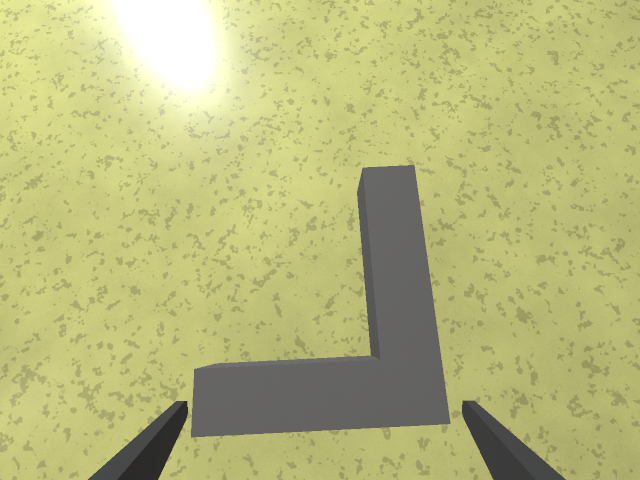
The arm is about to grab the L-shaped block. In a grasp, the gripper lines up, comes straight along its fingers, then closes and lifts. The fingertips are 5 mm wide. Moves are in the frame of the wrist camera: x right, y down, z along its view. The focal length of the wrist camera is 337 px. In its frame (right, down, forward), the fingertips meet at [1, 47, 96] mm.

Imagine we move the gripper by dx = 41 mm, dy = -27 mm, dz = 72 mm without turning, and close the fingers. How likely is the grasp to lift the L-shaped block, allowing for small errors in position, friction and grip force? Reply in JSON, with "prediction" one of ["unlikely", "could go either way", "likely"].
{"prediction": "could go either way"}

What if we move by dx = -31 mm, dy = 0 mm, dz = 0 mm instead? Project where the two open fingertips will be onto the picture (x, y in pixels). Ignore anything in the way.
[77, 406] and [350, 406]

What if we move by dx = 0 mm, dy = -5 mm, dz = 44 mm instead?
[229, 341] and [417, 341]

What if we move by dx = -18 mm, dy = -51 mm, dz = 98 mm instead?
[223, 233] and [359, 232]

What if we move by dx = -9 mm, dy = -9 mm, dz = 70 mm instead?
[224, 317] and [382, 316]

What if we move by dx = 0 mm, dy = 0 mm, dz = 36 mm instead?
[223, 361] and [423, 360]

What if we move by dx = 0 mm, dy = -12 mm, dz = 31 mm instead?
[219, 335] and [427, 334]

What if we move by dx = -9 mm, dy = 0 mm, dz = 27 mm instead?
[192, 370] and [406, 369]

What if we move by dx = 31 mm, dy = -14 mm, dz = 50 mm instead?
[304, 317] and [485, 316]
